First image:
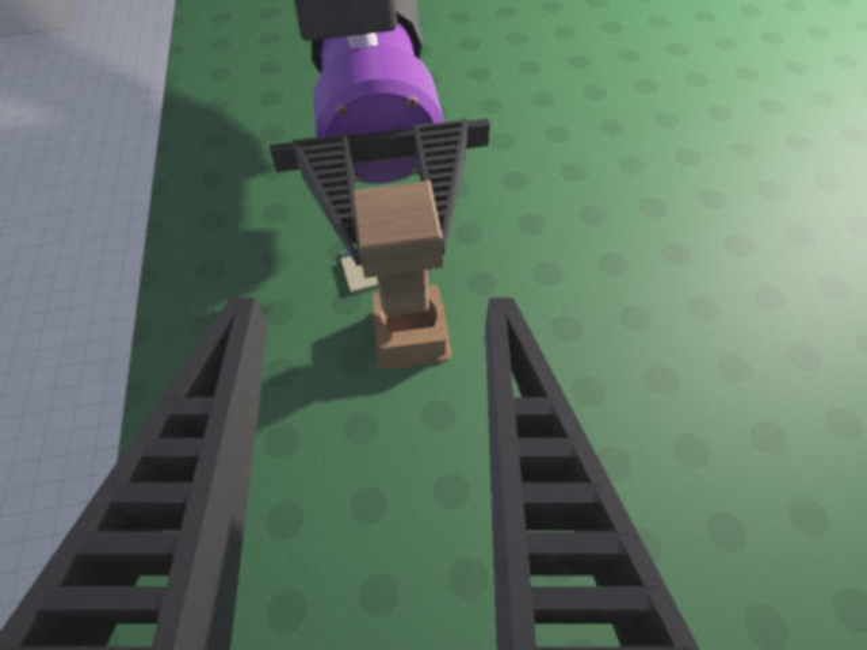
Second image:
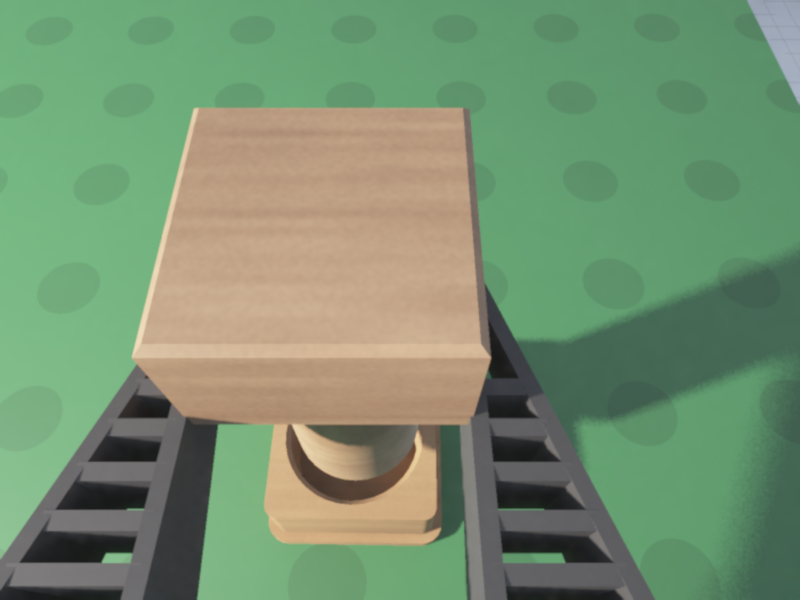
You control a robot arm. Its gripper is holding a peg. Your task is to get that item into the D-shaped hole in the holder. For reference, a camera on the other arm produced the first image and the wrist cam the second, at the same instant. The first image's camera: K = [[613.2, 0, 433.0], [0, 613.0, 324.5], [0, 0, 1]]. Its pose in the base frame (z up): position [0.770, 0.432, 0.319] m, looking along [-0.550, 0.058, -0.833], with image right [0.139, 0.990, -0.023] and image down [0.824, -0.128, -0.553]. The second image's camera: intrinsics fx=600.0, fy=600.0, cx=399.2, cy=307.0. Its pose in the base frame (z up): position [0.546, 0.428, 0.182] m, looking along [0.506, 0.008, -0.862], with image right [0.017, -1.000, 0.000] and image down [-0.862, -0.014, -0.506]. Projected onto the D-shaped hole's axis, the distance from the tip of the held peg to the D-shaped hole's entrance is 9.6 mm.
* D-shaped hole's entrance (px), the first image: (409, 315)
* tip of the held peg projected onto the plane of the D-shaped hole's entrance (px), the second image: (361, 436)
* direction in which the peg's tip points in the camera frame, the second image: [0.00, 0.51, 0.86]
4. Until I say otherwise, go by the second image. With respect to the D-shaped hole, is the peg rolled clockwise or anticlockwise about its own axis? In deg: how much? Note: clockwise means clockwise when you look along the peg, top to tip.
1° anticlockwise
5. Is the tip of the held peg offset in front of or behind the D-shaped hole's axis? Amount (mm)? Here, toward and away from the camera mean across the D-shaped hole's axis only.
0.8 mm in front
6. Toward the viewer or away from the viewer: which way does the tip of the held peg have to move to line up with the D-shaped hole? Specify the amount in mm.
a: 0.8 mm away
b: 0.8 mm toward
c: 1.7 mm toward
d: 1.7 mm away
a
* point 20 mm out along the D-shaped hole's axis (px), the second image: (347, 400)
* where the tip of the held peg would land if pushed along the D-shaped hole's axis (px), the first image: (406, 315)
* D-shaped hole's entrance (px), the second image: (354, 434)
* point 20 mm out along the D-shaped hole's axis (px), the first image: (406, 292)
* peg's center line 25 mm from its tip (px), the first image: (401, 273)
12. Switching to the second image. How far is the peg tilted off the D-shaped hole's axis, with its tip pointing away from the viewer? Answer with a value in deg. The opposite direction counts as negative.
0
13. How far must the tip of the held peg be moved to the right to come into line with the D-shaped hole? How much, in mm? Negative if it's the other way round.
-1.3
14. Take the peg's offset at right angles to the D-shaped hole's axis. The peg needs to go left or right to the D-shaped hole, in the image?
Left
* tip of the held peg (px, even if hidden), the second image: (358, 421)
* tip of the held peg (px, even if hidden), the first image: (405, 304)
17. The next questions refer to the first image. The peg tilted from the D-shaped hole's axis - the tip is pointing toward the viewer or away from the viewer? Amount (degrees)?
0°
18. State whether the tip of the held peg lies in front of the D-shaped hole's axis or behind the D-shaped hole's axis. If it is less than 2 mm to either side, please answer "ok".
ok
